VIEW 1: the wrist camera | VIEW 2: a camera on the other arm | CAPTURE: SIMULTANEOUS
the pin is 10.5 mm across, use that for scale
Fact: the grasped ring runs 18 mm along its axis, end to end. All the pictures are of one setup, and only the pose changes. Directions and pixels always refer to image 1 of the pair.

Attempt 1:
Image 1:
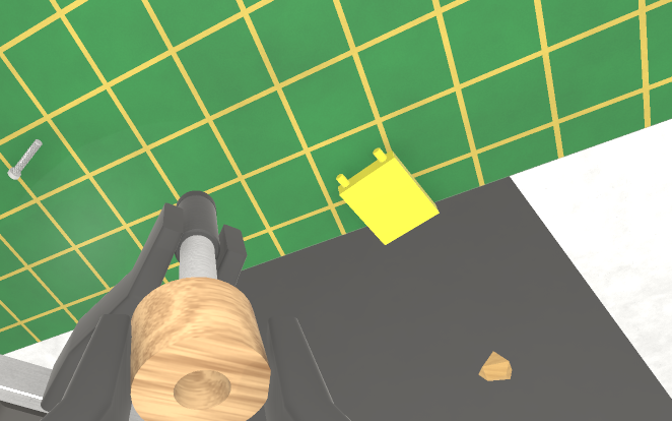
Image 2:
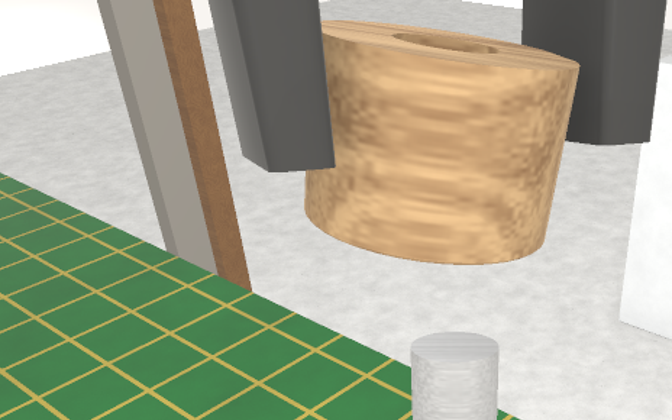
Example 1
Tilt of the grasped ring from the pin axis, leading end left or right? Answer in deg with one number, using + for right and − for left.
-5
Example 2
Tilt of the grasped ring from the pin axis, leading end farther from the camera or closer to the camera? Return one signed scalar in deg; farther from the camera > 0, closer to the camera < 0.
-8
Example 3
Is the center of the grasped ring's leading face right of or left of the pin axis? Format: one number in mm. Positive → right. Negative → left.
-1.5
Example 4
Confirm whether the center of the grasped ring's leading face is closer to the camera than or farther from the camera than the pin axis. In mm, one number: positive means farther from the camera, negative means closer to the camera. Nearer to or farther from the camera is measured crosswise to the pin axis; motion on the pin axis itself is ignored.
-4.8
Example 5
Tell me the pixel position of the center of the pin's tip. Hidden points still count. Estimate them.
[199, 310]
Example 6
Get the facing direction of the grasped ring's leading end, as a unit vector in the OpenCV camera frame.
[-0.12, -0.57, 0.81]

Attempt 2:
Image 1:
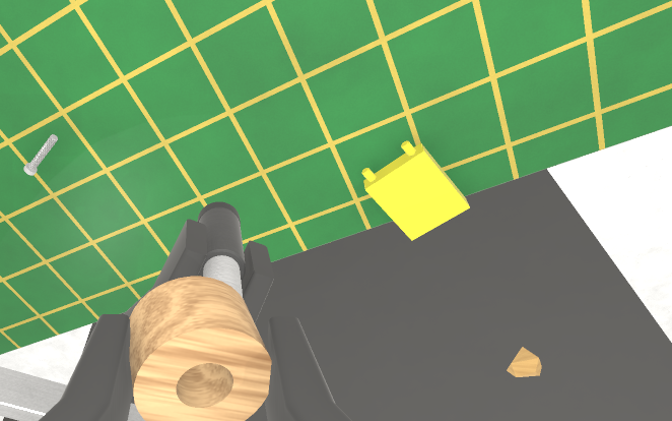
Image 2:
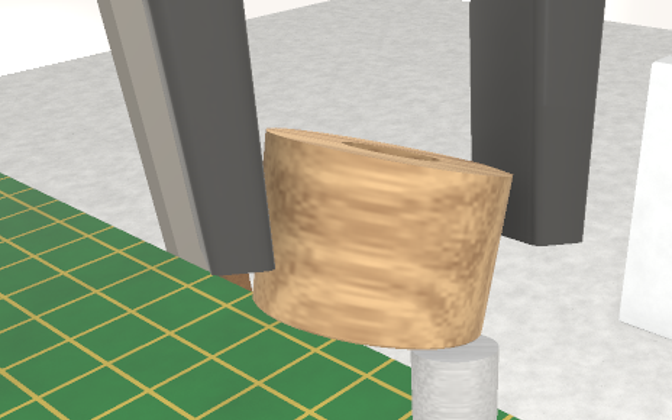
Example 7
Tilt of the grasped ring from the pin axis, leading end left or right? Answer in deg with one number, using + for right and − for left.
-11
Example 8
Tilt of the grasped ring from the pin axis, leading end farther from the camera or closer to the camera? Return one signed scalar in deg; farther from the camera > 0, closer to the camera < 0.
0
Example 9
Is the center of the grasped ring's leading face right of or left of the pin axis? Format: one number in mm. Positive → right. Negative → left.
-8.2
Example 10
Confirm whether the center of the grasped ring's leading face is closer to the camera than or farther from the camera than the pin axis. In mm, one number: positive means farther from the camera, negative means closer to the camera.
-7.0
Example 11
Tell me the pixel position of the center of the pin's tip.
[225, 344]
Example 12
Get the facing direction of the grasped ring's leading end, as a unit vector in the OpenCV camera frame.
[-0.19, -0.49, 0.85]

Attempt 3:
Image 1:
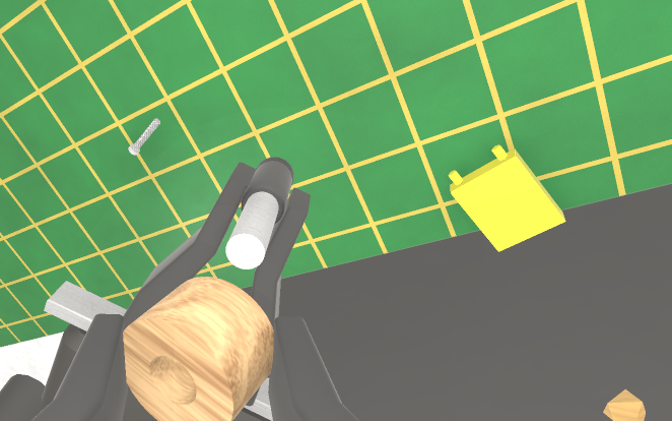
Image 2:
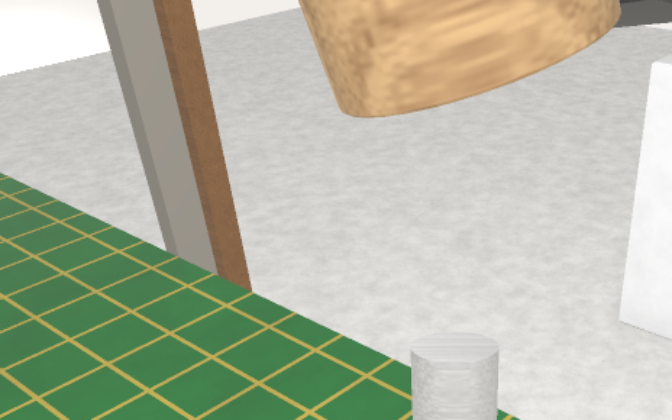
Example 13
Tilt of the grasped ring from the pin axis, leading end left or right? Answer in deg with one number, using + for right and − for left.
18
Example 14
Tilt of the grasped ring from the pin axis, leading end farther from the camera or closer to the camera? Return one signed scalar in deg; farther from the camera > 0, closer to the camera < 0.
-8
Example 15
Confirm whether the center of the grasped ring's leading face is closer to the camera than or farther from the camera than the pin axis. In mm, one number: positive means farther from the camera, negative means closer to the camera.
5.0
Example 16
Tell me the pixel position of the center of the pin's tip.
[245, 251]
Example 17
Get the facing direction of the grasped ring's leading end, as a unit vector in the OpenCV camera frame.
[0.54, -0.41, 0.73]

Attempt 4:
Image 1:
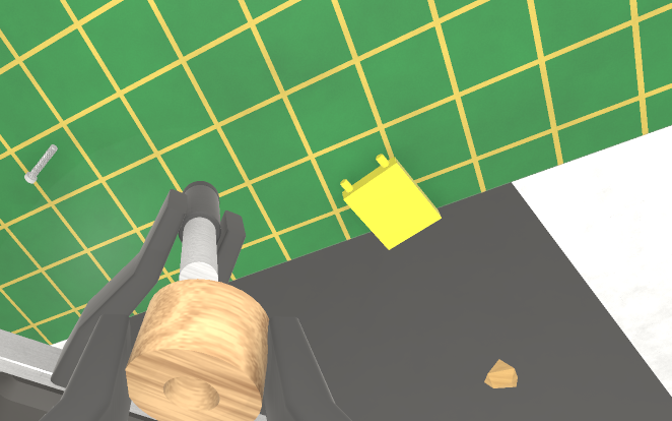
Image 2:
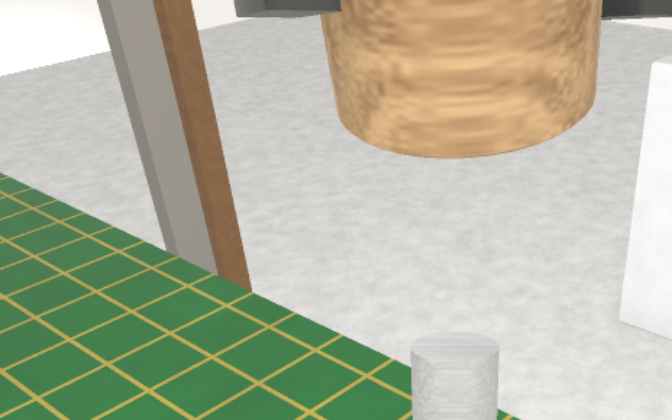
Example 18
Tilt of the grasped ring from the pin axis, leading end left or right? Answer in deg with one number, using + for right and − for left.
11
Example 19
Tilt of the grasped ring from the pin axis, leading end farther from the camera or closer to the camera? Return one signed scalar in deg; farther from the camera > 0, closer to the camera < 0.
-17
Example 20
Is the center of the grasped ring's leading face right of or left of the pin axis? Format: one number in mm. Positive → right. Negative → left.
2.4
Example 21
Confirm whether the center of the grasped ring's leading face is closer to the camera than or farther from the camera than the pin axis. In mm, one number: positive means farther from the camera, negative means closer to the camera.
-3.0
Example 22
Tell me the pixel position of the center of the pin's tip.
[198, 279]
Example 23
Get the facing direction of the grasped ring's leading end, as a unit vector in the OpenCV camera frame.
[0.19, -0.66, 0.73]
